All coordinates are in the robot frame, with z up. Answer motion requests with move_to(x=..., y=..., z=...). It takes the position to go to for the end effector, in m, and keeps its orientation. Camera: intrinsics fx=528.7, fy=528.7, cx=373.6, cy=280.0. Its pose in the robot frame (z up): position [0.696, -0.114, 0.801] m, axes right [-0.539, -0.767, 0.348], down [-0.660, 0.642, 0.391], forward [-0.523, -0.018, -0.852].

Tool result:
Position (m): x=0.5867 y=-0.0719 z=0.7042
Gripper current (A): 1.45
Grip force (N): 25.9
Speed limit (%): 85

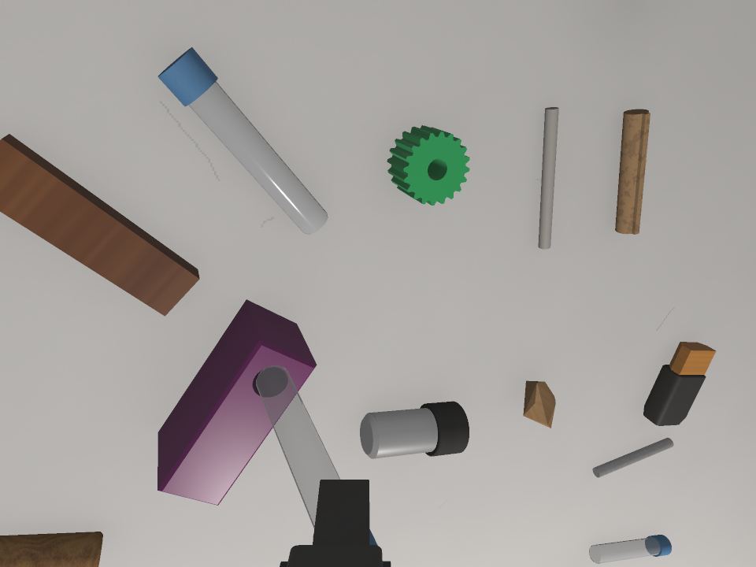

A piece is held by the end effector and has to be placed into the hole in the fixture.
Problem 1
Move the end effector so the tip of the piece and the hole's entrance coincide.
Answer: move_to(x=0.5828, y=-0.0691, z=0.7002)

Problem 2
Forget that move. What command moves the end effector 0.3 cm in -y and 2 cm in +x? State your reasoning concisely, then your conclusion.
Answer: Now at x=0.5867 y=-0.0719 z=0.7042
Move by x=0.0200 y=-0.0030 z=0.0000
x: 0.5867 + 0.0200 = 0.6067
y: -0.0719 - 0.0030 = -0.0749
z: 0.7042 + 0.0000 = 0.7042
So: move_to(x=0.6067, y=-0.0749, z=0.7042)
